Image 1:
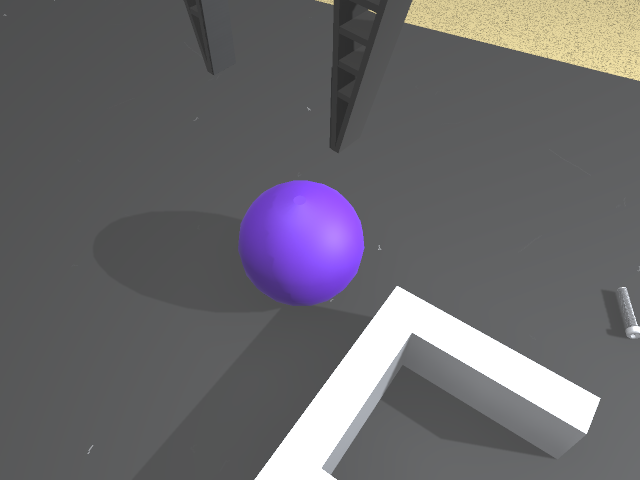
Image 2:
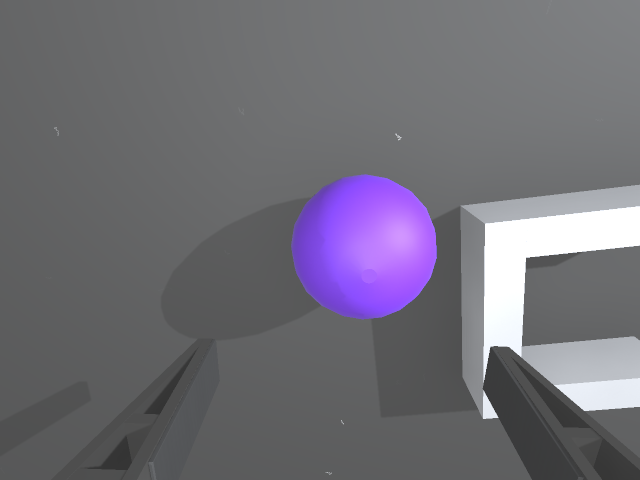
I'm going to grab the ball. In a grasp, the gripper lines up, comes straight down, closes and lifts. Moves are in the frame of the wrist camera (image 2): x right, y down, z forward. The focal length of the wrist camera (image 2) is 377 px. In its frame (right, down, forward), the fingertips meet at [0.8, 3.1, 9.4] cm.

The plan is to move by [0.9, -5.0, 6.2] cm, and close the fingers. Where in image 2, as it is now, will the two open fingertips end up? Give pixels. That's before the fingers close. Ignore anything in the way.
[281, 194] and [442, 196]

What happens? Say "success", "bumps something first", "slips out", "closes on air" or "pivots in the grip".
slips out

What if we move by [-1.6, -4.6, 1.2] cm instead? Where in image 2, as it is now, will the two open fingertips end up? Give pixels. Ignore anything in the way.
[173, 183] and [410, 187]

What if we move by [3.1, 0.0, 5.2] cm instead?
[333, 317] and [507, 322]

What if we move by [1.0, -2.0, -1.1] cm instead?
[249, 287] and [555, 294]

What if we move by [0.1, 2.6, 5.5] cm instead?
[256, 380] and [426, 385]

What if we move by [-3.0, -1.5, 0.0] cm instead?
[97, 299] and [363, 306]

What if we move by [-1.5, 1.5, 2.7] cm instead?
[194, 380] and [402, 386]

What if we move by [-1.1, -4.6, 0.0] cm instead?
[174, 178] and [441, 182]

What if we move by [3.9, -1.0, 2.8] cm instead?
[359, 301] and [567, 306]
